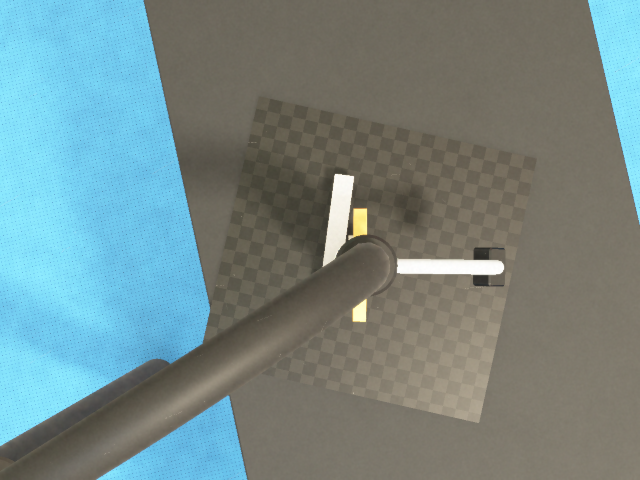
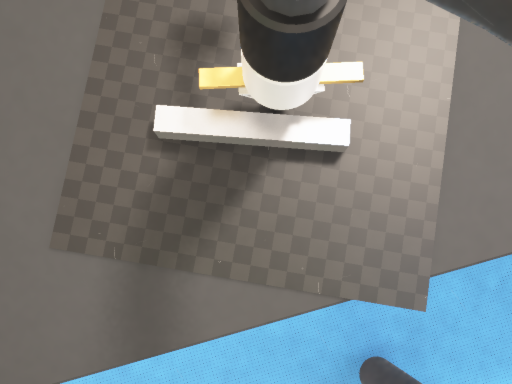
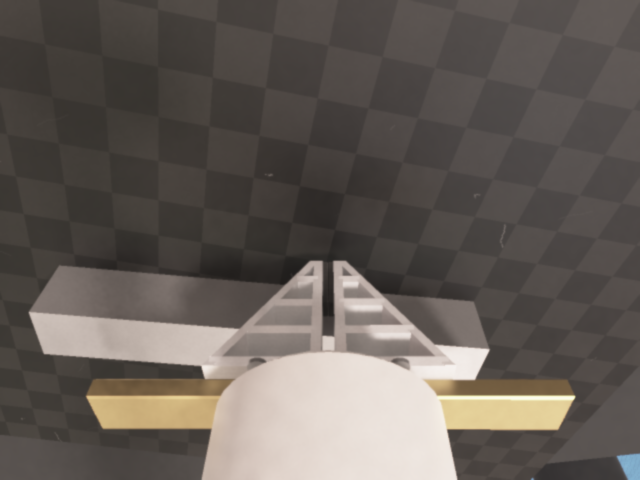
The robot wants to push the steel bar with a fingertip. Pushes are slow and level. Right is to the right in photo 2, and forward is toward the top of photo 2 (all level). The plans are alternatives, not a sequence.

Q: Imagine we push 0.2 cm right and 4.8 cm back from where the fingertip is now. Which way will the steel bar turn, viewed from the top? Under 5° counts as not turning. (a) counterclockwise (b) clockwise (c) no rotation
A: b

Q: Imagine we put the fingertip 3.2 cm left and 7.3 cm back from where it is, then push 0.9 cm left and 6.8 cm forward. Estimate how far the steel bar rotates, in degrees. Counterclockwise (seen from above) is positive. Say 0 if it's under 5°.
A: -19

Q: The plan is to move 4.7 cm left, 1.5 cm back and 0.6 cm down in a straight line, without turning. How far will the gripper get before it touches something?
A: About 2.6 cm

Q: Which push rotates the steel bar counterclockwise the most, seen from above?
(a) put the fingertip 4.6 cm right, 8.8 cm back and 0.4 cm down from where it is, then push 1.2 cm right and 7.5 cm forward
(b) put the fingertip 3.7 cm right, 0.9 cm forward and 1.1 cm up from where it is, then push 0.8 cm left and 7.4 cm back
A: (a)

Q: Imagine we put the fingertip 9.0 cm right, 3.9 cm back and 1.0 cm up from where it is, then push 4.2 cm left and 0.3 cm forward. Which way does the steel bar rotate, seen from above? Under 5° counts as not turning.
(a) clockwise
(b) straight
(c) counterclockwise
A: b

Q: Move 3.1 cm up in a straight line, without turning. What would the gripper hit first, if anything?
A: Nothing

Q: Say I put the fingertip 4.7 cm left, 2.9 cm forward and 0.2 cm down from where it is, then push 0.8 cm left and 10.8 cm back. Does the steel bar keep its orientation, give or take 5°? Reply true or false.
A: false

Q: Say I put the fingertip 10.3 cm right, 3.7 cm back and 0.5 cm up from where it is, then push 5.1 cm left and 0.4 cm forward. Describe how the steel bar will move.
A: It slides along with almost no turn.

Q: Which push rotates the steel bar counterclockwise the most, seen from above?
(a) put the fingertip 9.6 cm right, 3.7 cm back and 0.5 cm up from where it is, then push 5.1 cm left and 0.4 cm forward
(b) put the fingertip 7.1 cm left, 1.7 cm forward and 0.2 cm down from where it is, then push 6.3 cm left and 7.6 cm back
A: (b)

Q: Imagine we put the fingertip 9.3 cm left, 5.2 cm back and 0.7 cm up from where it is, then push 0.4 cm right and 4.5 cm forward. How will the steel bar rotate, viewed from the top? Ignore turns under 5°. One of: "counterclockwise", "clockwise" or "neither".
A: clockwise
